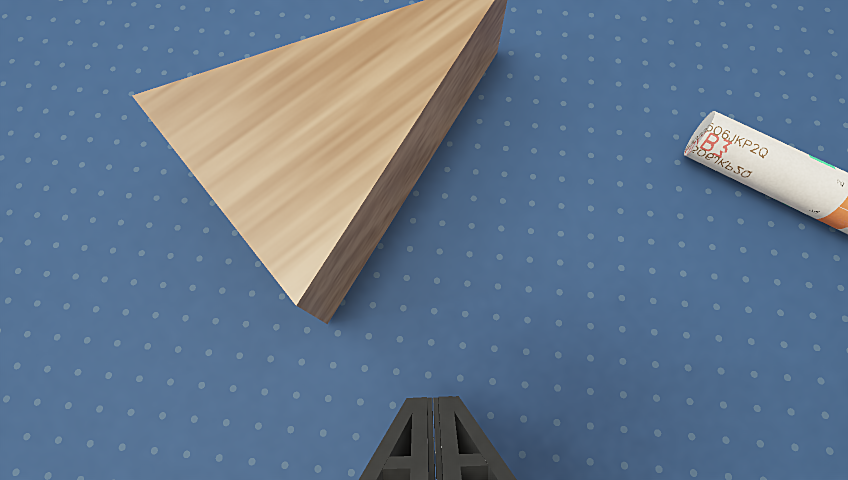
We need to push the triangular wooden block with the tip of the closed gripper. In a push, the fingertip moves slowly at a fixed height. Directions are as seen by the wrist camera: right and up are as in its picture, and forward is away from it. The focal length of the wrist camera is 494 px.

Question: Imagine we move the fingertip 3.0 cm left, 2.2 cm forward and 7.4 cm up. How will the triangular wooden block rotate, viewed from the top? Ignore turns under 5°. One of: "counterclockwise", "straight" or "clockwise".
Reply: clockwise

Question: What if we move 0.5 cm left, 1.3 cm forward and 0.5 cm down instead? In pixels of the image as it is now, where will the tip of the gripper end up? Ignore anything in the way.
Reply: (413, 414)

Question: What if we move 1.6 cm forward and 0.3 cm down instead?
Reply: (432, 404)

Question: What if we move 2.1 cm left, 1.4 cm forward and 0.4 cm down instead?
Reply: (354, 412)

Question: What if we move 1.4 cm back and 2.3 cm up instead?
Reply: (434, 329)
